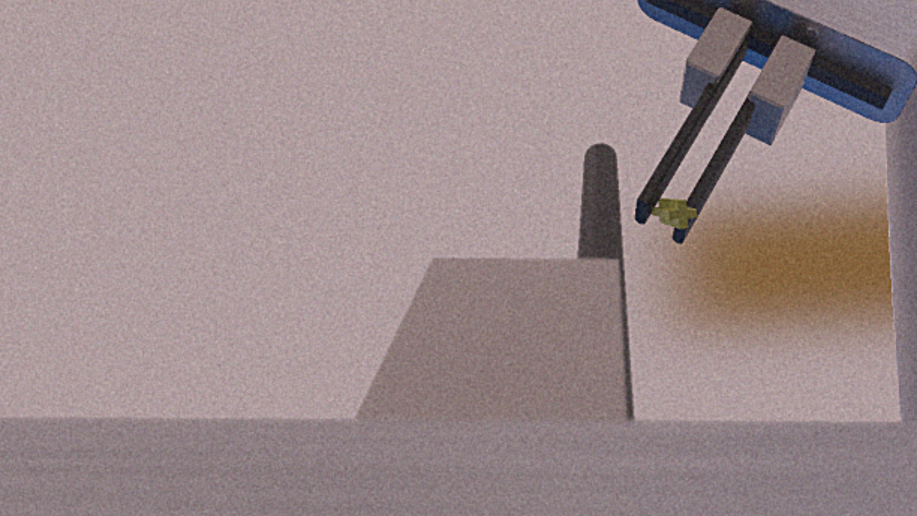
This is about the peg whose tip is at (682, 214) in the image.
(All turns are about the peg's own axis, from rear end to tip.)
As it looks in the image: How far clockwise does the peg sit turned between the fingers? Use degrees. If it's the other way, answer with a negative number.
-31
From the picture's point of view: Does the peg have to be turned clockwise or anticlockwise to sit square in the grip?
Clockwise
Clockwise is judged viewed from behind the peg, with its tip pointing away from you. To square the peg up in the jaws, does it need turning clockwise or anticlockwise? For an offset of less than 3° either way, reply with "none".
Anticlockwise
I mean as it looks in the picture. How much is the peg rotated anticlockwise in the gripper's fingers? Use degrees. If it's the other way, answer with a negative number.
31
